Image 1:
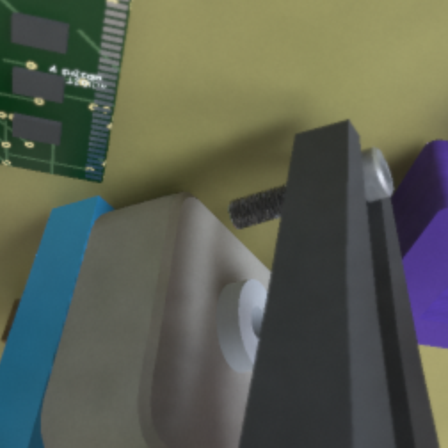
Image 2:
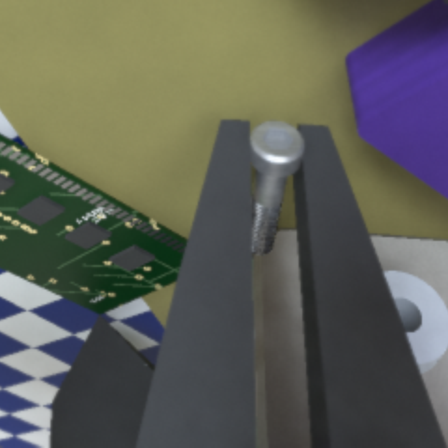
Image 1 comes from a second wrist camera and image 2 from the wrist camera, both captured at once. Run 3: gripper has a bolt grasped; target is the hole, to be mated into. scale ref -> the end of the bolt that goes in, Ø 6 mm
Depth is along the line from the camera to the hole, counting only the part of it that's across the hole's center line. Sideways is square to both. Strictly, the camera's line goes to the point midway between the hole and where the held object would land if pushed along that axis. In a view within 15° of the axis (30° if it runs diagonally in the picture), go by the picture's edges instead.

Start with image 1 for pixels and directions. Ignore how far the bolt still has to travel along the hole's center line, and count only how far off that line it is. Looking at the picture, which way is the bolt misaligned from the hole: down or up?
Up

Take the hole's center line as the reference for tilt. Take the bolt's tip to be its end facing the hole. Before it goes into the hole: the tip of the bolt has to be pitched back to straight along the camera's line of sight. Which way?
Away from the lens

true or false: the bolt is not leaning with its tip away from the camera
true

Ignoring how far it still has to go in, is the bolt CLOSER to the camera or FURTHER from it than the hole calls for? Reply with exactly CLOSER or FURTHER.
CLOSER

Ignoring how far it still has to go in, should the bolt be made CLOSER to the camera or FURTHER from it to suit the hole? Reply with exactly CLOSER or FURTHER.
FURTHER

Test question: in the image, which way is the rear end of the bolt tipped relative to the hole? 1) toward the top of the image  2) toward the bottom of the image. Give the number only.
1

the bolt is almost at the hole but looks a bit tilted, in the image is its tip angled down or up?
its tip is angled down.

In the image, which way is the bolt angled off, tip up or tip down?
Tip down
